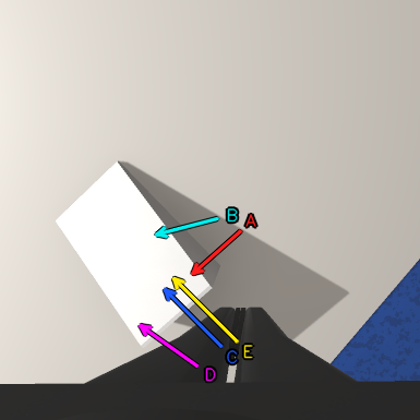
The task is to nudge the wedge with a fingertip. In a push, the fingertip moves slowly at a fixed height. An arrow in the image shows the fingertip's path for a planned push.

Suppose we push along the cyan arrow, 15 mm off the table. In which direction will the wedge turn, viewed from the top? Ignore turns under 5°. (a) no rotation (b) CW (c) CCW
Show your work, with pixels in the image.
The push goes from (217, 218) to (157, 234).
In the image, it goes mostly left.
The center of mass is at (149, 263).
The push's line passes above the center of mass.
Pushing left, above the center of mass, turns it counterclockwise.
Answer: c
